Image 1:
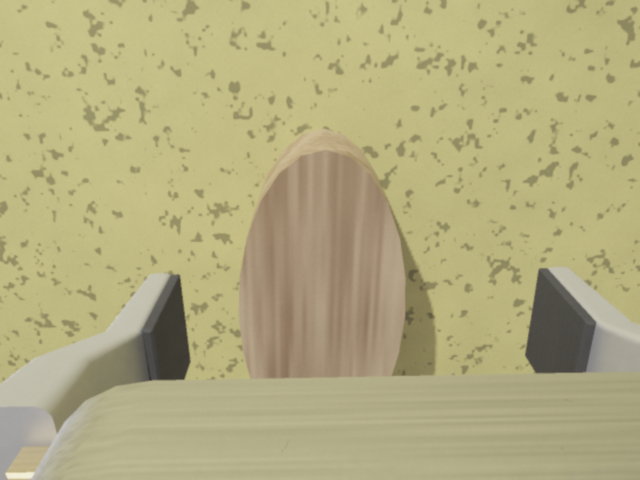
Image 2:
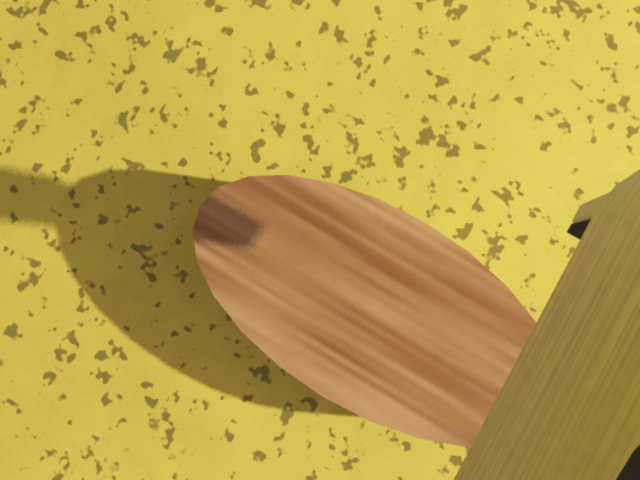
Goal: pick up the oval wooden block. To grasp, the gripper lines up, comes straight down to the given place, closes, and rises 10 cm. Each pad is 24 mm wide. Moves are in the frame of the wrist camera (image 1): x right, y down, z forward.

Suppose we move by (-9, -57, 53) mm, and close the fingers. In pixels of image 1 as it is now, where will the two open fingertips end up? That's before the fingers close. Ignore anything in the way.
(196, 124) and (441, 120)

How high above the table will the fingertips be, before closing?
20 mm

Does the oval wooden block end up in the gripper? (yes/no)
no

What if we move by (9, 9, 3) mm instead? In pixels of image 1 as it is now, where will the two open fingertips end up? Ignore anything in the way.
(227, 355) and (564, 349)
